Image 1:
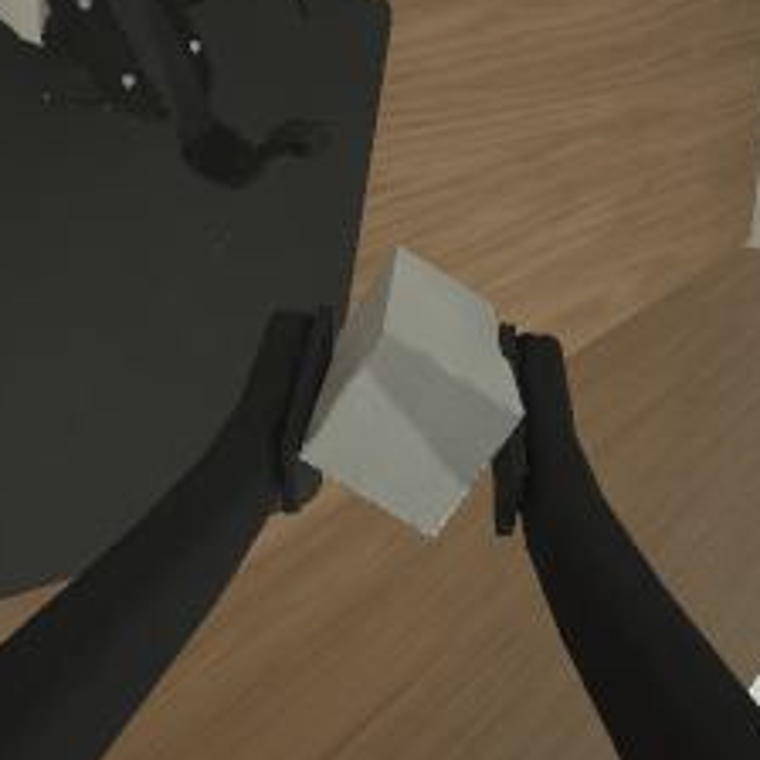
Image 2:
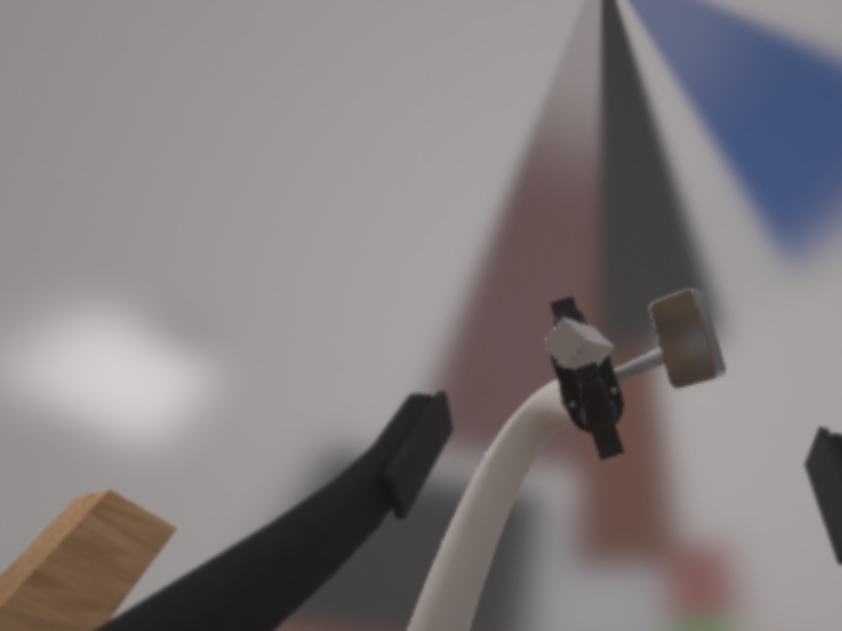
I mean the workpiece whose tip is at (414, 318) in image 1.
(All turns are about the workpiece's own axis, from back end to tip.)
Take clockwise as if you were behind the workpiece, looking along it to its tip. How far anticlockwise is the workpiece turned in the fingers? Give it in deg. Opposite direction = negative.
-28

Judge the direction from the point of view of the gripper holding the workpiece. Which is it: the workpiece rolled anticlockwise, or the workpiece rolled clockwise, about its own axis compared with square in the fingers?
clockwise
